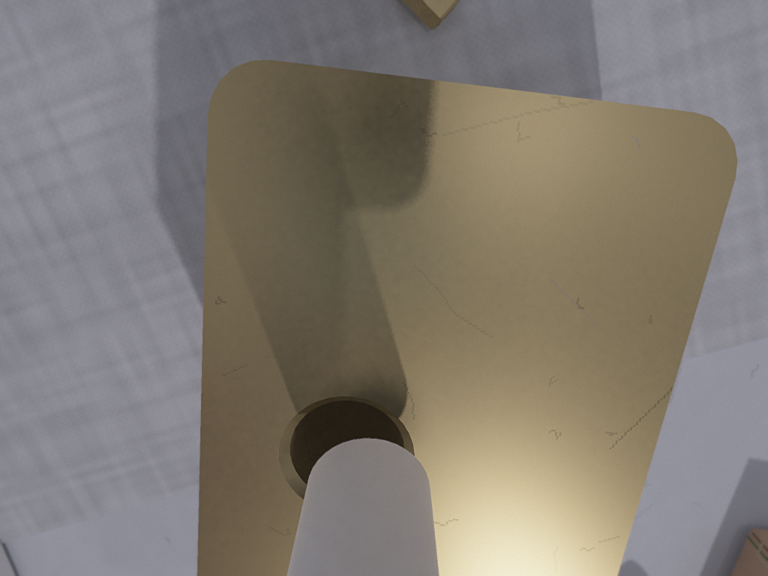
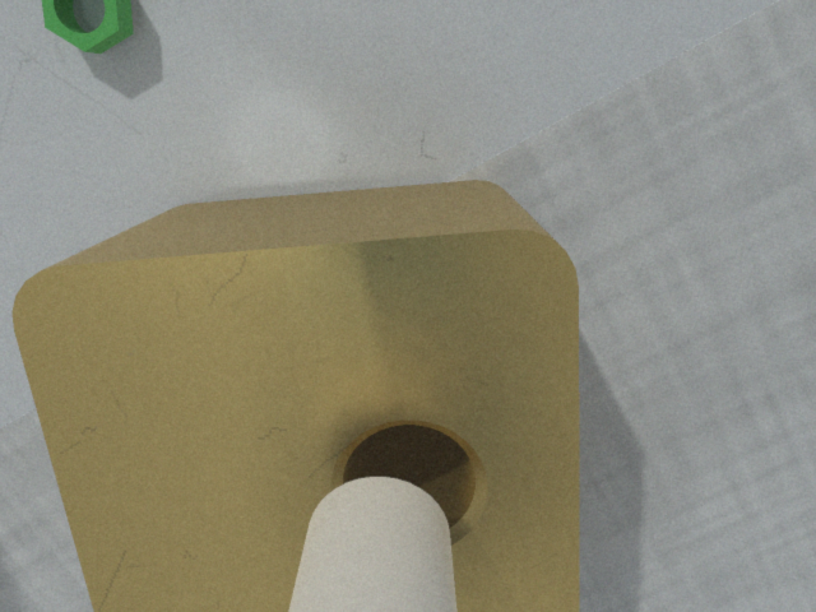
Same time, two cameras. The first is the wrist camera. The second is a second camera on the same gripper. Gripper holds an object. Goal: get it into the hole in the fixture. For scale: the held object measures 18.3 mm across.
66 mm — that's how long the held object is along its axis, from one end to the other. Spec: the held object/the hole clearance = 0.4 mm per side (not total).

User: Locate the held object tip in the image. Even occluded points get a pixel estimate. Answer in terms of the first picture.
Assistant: (368, 490)
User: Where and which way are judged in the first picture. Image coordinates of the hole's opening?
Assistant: (346, 457)
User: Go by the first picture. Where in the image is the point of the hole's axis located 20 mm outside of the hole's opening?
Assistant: (335, 546)
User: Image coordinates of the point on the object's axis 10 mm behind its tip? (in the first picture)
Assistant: (366, 538)
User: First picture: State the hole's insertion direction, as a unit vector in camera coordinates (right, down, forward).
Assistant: [0.01, -0.30, 0.95]
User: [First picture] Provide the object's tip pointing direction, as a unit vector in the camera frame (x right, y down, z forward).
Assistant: [0.01, -0.30, 0.95]
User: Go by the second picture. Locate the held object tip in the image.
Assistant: (379, 536)
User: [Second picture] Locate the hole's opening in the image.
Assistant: (409, 490)
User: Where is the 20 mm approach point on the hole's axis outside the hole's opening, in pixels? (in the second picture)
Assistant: (408, 592)
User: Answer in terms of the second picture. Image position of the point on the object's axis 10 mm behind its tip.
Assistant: (375, 592)
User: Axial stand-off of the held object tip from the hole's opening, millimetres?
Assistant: 8.9 mm
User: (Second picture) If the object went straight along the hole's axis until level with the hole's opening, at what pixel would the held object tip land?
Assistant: (381, 496)
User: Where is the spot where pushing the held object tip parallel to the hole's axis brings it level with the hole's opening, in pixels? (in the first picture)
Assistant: (370, 456)
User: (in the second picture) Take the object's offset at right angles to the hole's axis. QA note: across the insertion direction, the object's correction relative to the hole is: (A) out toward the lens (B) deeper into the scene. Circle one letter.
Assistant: A
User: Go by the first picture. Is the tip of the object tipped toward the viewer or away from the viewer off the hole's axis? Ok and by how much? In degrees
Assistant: 0°
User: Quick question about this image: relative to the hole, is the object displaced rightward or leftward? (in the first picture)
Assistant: It's displaced rightward.
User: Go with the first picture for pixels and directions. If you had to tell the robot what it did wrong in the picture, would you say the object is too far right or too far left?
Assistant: I'd say it's too far right.
